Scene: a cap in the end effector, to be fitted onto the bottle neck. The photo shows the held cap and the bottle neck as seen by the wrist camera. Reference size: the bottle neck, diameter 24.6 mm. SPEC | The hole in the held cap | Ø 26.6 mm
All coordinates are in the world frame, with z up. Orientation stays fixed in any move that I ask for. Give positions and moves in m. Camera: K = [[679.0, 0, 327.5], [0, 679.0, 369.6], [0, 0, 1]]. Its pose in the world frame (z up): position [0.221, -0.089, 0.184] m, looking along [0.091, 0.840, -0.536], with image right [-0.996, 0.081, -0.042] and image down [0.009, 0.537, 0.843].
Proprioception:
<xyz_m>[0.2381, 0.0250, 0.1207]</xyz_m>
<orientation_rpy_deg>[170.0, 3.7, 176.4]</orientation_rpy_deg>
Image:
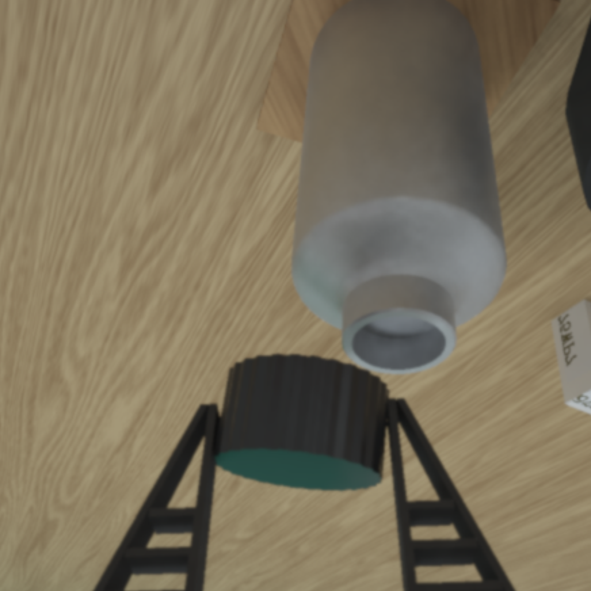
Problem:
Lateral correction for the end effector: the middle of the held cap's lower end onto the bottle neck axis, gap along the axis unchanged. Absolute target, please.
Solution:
[0.2204, 0.0332, 0.1207]
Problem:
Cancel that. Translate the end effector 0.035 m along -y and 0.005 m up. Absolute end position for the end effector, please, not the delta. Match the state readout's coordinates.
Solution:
[0.2381, -0.0100, 0.1257]
